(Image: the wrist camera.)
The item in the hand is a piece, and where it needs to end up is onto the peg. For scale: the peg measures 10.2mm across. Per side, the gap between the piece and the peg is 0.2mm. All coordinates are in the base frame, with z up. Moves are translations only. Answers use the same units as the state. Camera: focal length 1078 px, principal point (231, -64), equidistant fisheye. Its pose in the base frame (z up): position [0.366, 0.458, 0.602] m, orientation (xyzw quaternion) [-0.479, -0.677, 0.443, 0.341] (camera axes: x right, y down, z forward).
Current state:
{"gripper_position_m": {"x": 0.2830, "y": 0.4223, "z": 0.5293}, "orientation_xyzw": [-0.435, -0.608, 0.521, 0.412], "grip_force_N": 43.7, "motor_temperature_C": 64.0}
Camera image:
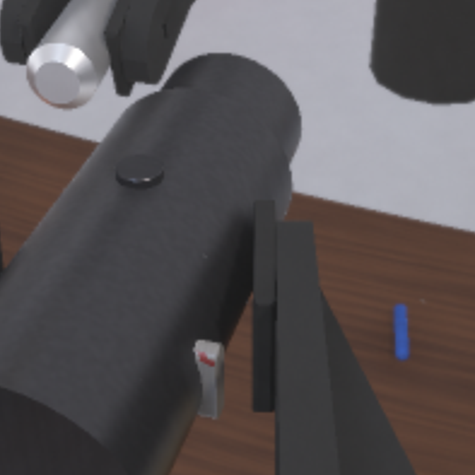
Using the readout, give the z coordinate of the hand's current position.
0.5293 m

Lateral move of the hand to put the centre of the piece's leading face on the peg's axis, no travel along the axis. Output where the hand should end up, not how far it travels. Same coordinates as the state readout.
{"x": 0.2867, "y": 0.3986, "z": 0.5298}
